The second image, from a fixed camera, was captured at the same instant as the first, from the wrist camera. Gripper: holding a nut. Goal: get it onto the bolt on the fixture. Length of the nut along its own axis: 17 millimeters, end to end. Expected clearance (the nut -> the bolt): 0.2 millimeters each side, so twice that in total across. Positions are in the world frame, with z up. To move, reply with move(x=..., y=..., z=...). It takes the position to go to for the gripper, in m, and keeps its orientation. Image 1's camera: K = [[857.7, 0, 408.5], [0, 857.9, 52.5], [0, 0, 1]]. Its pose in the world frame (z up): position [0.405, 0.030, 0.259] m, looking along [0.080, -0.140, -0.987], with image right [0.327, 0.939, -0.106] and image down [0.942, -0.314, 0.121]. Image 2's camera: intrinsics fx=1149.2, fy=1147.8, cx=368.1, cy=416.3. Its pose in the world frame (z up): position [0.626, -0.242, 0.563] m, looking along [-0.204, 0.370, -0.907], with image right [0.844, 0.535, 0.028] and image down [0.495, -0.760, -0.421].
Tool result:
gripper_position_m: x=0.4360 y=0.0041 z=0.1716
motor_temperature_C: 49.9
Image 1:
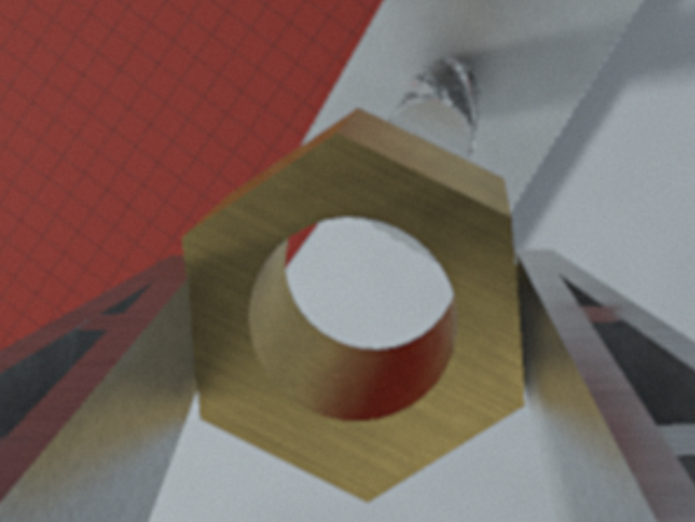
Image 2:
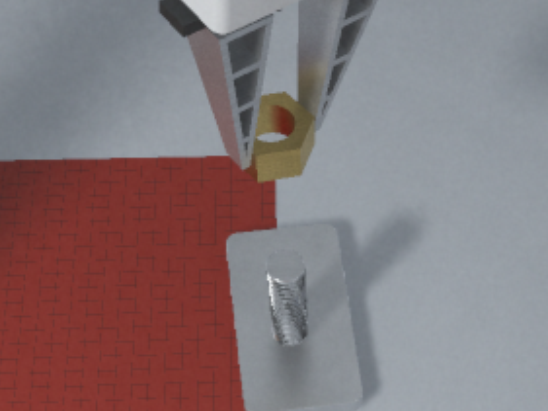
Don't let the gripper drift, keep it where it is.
move(x=0.4360, y=0.0041, z=0.1716)
